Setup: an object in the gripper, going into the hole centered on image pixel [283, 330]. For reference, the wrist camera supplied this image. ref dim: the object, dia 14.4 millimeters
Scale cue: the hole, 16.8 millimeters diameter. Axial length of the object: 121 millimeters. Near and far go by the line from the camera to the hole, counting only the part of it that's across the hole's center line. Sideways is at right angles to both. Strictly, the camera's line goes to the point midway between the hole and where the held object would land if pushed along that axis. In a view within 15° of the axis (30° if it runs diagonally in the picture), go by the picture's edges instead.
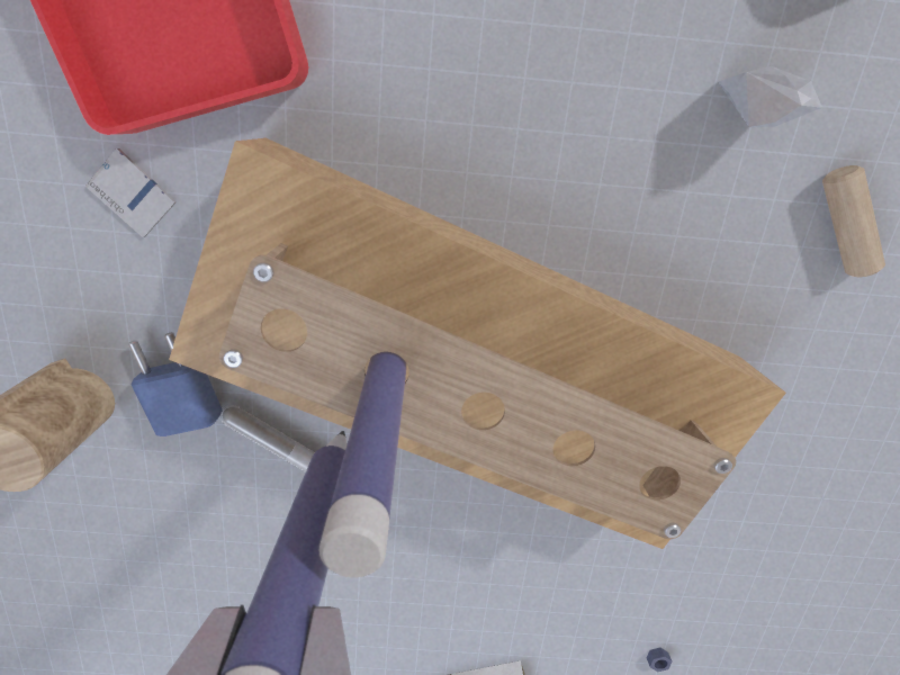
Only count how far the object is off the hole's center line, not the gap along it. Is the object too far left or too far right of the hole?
right

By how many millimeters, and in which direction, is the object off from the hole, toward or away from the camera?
27.5 mm away from the camera

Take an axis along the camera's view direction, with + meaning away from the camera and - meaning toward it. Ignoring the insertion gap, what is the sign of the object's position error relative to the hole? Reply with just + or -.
+

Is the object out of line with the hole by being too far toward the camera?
No

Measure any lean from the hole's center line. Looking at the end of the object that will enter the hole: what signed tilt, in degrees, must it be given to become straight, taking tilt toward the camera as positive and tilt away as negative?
7°
